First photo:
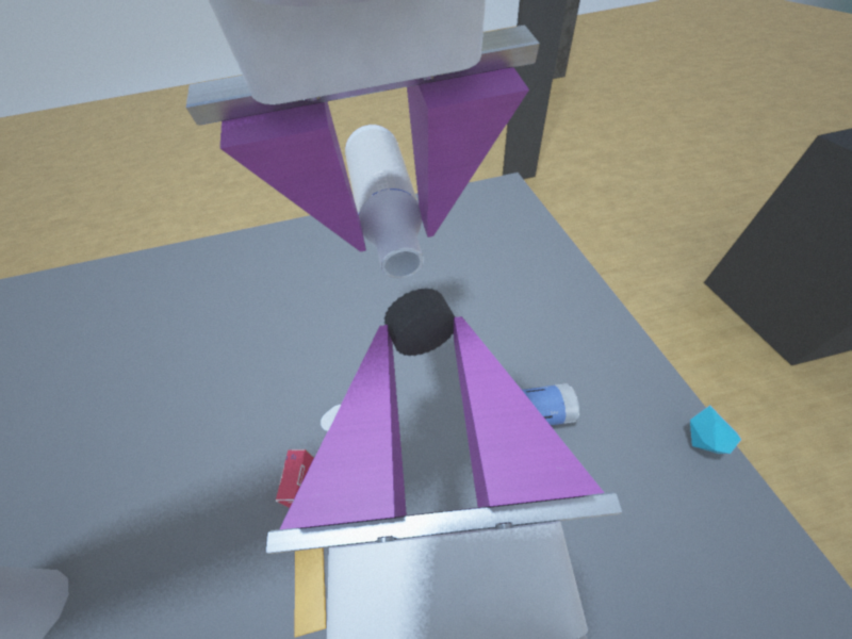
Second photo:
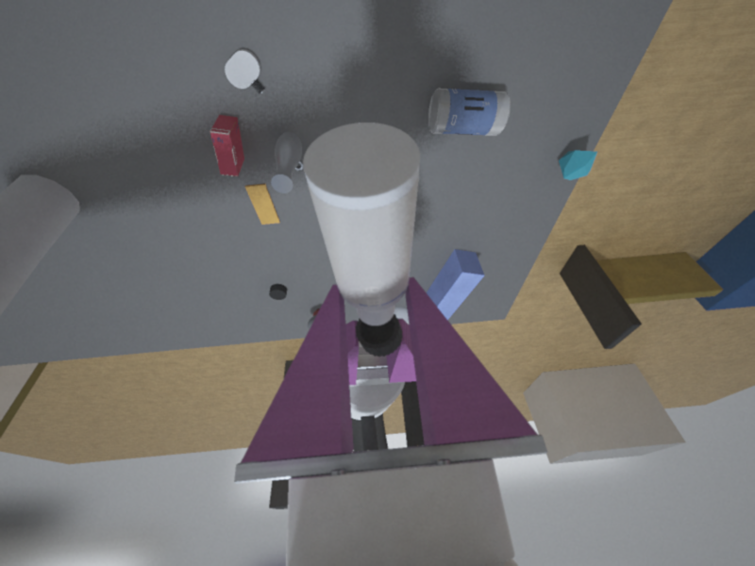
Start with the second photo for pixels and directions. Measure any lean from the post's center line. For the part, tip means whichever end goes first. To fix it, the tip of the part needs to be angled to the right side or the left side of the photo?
It needs to be angled to the right side.
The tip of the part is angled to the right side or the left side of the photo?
It is angled to the left side.
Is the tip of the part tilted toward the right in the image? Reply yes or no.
no
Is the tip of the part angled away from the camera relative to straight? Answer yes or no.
yes
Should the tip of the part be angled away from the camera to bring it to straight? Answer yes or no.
no
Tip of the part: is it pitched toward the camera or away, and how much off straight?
Away, 3.5°
